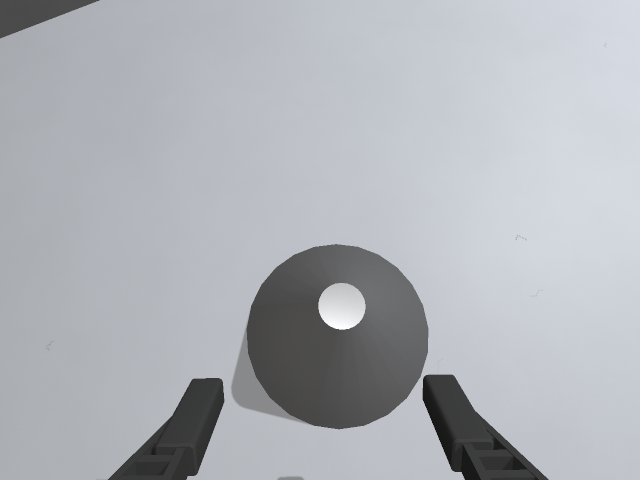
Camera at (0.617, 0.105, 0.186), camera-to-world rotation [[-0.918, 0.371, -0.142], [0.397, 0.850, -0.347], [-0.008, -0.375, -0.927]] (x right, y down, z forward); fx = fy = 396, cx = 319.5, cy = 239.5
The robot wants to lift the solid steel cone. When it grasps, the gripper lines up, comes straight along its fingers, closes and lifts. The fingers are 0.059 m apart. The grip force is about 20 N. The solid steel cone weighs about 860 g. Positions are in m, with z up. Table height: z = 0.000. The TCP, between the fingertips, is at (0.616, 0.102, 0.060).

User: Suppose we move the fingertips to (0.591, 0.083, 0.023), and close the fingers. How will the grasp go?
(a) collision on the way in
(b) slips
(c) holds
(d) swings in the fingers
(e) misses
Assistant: a
